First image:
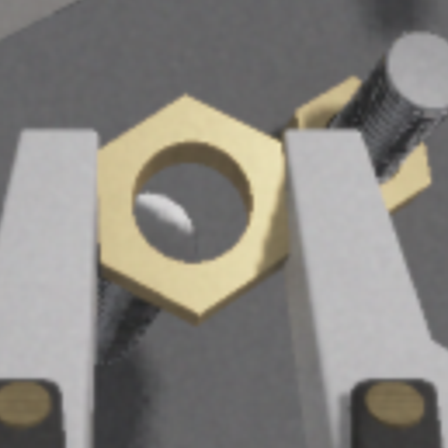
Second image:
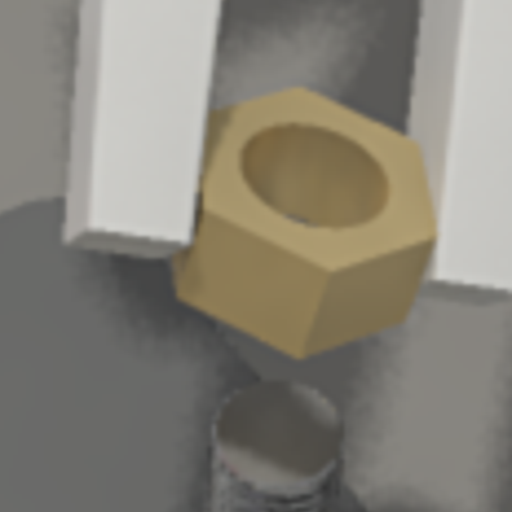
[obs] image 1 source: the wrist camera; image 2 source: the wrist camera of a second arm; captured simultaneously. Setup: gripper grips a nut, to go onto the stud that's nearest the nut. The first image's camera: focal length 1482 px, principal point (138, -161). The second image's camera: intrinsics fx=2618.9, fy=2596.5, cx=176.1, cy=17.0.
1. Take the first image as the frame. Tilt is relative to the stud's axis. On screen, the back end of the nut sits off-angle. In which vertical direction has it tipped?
Down
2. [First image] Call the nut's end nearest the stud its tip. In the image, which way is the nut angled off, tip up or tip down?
Tip up
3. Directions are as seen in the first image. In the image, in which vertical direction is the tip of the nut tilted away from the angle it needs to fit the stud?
Up
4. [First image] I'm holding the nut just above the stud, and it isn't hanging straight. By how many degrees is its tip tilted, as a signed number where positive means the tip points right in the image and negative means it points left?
10°
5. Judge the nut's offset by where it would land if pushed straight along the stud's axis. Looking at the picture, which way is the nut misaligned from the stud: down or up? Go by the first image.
Down
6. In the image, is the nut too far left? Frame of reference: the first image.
No
